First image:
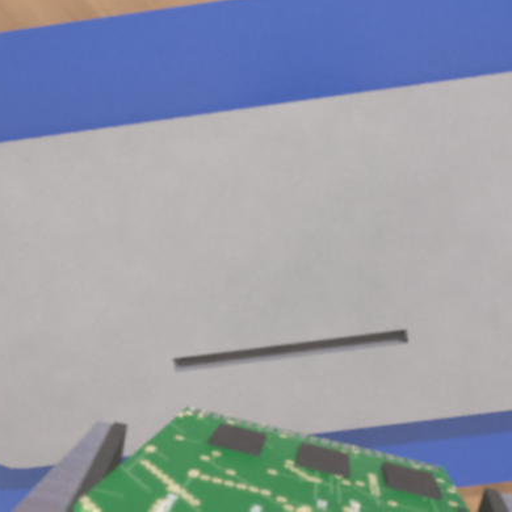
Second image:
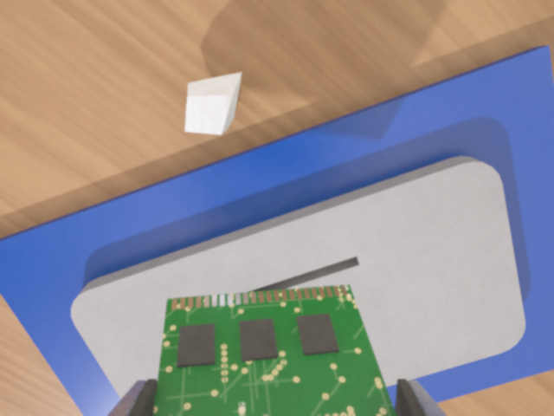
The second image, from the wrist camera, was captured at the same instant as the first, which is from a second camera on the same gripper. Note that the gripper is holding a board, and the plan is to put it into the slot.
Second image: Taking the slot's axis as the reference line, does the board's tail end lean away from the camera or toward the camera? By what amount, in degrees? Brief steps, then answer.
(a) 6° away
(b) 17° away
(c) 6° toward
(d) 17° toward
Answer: If it were straight, the board would be seen about 31° from end-on
It's seen about 48° from end-on
Its tail end leans 48 - 31 = 17° away from the camera, so its leading end points toward the camera
Answer: b
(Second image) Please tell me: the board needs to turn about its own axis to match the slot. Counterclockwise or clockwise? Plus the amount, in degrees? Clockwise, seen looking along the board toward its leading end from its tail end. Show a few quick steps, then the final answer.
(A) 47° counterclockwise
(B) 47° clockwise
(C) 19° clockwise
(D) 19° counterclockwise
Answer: Across its leading end, its midline runs from (169, 299) to (347, 285)
Matched to the slot, that would run from (178, 319) to (345, 265)
So it's rolled about 19° clockwise
Answer: D
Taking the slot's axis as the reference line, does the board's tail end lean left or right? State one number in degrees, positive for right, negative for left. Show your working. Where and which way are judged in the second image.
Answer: Leading end at (260, 292)
30 mm back along its center line: (273, 403)
If it were straight, that would be at (259, 374)
The difference has a component of 13.4 px right
At about 5.0 px/mm, that's 13.4 / 5.0 = 2.7 mm
Its tail end leans asin(2.7 / 30) = 5° that way, so its leading end points left
Answer: 5
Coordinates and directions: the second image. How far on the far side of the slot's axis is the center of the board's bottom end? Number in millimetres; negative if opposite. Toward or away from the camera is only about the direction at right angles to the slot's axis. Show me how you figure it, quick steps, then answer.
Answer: The second image: leading end at (260, 292), slot at (282, 285)
The first image: leading end at (312, 440), slot at (290, 350)
Let g be the gap along the axis, d the offset away from the second image's camera, and s the offset to the right in the second image
s ≈ -6.3 mm
In the second image it looks 1.5 mm out along the axis: 0.51 g + 0.86 d + 0.04 s = 1.5
In the first image it looks 15.6 mm out along the axis: 0.4 g - 0.91 d - 0.1 s = 15.6
Solving: g = 17.9 mm, d = -8.6 mm
Answer: -8.6
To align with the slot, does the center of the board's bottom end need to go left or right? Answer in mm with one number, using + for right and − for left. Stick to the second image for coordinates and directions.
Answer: 6.3
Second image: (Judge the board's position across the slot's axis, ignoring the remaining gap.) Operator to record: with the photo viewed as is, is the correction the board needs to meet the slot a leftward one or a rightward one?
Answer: Rightward
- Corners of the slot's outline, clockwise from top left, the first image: (172, 358), (406, 329), (408, 343), (175, 372)
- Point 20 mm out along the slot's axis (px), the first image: (286, 397)
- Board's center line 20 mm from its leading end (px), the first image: (308, 473)
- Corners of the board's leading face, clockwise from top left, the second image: (169, 297), (347, 283), (346, 287), (169, 301)
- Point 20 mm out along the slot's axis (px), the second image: (285, 324)
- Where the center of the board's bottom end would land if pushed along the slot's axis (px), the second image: (261, 261)
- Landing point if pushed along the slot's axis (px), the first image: (312, 393)
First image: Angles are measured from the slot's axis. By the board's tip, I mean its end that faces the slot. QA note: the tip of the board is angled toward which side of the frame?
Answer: Right
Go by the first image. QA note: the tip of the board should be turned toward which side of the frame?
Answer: Left
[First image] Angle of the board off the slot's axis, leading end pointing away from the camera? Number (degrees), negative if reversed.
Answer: 18
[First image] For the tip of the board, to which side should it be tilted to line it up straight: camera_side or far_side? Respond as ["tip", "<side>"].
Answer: ["tip", "camera_side"]
